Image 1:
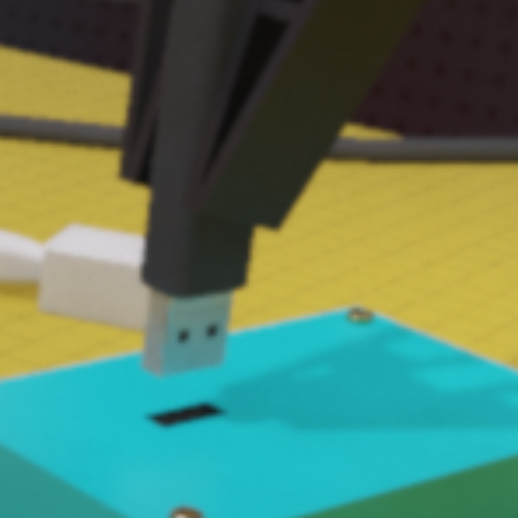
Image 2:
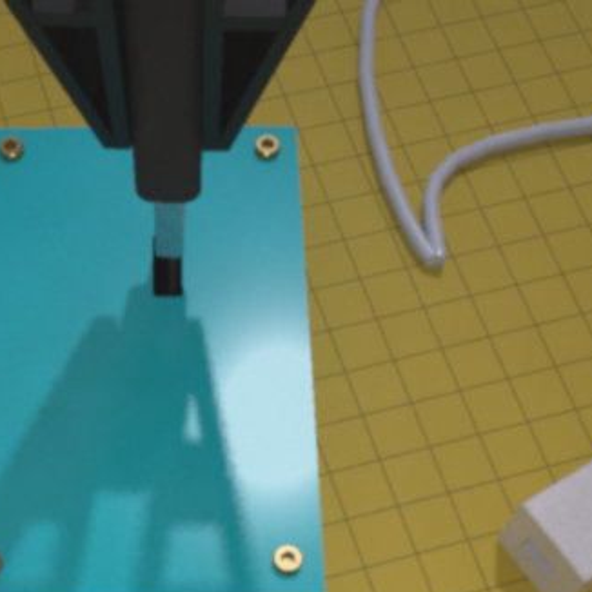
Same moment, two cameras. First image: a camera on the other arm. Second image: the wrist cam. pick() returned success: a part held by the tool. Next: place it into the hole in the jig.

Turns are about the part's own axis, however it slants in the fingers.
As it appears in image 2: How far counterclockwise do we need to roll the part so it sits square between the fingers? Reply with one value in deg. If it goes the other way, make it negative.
0

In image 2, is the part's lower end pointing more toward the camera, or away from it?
Away

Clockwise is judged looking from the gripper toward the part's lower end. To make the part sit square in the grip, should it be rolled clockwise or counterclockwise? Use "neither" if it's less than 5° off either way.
neither
